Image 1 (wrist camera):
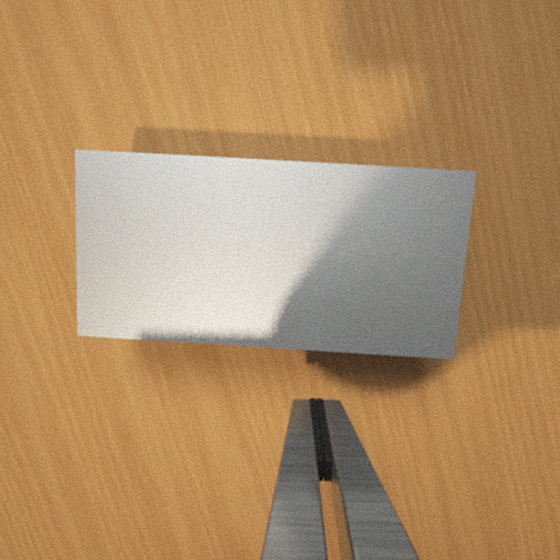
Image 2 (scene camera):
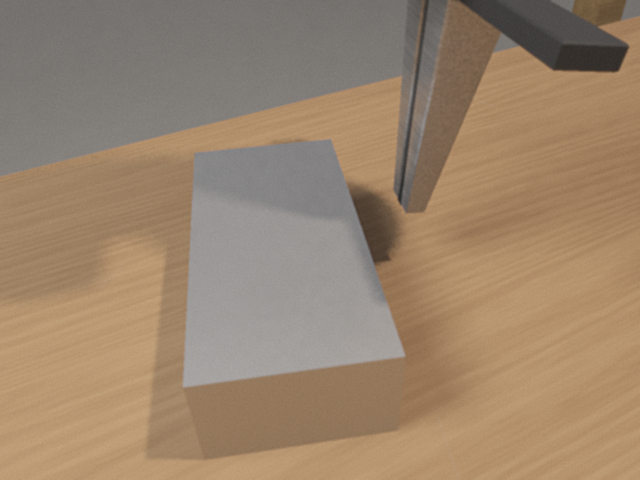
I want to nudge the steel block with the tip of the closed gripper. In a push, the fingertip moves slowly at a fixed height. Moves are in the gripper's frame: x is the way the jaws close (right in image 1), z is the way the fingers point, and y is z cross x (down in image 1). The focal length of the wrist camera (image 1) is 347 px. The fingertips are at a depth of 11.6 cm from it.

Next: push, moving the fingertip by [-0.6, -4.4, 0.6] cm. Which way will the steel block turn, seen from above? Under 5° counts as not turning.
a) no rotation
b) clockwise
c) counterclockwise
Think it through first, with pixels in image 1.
The push goes from [315, 407] to [300, 276].
In image 1, it goes mostly up.
The center of mass is at [271, 254].
The push's line passes right of the center of mass.
Pushing up, right of the center of mass, turns it counterclockwise.
Answer: c

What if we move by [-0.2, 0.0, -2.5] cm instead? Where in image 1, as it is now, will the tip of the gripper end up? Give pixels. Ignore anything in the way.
[314, 463]

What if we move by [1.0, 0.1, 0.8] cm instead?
[343, 396]
